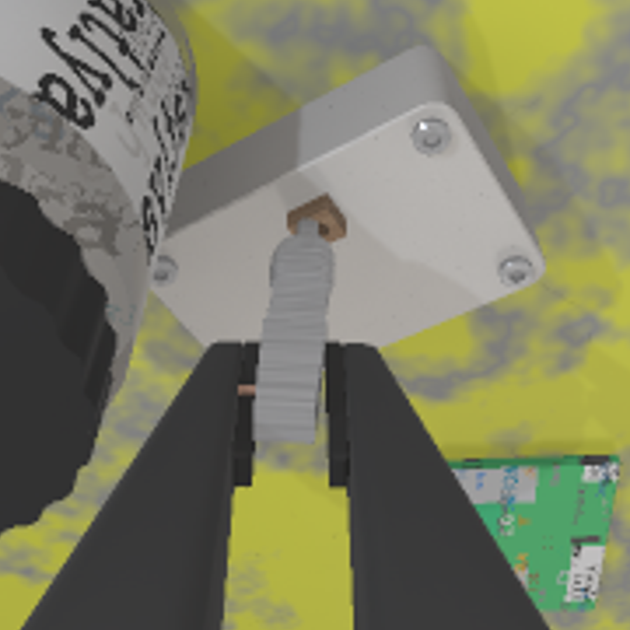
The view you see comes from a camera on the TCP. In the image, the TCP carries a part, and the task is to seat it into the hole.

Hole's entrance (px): [316, 231]
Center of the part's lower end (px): [308, 226]
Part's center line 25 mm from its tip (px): [300, 291]
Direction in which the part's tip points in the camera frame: [0.05, -0.33, 0.94]
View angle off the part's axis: 22°
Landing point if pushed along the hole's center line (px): [308, 220]
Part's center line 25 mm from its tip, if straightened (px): [304, 327]
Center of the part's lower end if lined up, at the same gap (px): [316, 237]

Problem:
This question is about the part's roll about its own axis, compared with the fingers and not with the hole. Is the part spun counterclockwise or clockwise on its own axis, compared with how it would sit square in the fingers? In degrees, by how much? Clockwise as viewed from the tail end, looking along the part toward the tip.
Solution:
Hard to tell from this view: probably between 38° clockwise and 8° counterclockwise. A closer look or another angle would help.

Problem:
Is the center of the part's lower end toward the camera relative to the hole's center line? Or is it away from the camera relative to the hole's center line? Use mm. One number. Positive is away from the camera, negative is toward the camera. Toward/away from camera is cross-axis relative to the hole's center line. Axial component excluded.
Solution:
-2.5

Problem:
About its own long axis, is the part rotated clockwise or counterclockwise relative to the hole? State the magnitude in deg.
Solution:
Unclear from this view: probably between 48° clockwise and 2° clockwise. I'd look again from closer, or from another side.

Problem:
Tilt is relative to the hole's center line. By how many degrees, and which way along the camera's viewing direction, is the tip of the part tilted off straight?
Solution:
15° away from the camera

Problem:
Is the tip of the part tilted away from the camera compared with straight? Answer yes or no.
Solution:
yes

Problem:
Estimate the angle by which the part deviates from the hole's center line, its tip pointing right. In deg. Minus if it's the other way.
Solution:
2

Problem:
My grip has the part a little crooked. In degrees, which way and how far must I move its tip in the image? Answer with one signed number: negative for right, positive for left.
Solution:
2°
